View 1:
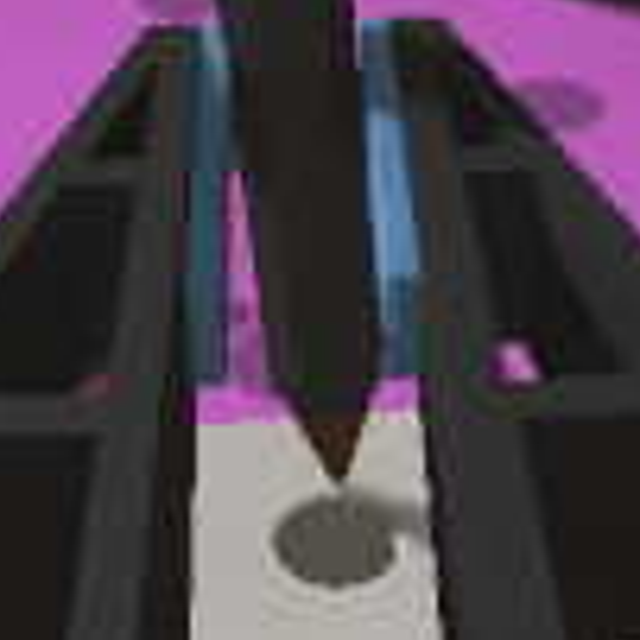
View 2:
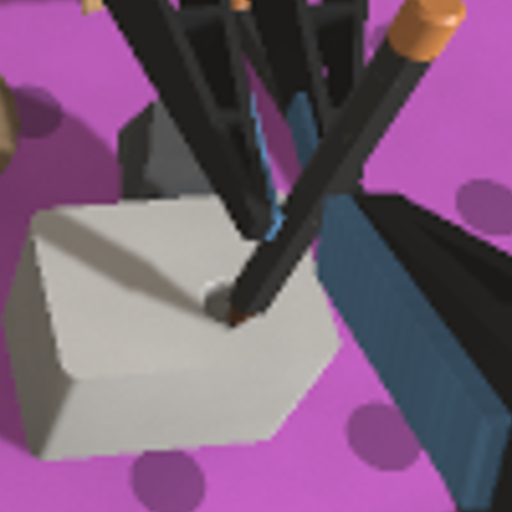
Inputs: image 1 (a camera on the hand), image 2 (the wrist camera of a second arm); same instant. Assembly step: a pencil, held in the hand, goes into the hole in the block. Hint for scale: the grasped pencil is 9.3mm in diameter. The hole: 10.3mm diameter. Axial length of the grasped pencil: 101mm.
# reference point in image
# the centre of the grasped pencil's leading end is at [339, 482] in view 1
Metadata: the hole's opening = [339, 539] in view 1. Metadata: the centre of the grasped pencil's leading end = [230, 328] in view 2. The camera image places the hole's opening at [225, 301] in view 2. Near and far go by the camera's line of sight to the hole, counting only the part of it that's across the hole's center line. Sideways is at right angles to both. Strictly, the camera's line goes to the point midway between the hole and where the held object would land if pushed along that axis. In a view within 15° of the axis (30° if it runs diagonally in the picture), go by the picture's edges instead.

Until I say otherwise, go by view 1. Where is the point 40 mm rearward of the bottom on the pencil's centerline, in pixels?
[295, 97]
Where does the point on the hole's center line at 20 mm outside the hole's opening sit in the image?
[335, 354]
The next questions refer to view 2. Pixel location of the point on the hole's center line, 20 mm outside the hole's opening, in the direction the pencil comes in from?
[251, 256]
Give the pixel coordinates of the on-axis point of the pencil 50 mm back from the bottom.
[317, 192]
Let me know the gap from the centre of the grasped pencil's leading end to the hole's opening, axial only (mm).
0 mm
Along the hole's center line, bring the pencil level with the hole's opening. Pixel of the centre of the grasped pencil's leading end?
[229, 328]
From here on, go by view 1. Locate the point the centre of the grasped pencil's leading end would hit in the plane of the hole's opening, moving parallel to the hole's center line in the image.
[339, 484]
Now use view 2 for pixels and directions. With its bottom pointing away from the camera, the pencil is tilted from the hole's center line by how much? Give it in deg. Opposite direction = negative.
-5.0
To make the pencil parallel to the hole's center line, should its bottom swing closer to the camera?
no
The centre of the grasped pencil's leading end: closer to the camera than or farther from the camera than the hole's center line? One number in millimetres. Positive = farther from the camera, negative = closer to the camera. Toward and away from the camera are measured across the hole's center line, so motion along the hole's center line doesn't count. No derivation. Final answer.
-5
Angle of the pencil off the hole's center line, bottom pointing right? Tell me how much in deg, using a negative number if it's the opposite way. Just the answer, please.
-0.8
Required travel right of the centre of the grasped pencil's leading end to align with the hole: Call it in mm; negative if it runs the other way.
-4
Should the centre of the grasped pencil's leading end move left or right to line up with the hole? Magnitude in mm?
left, 4 mm
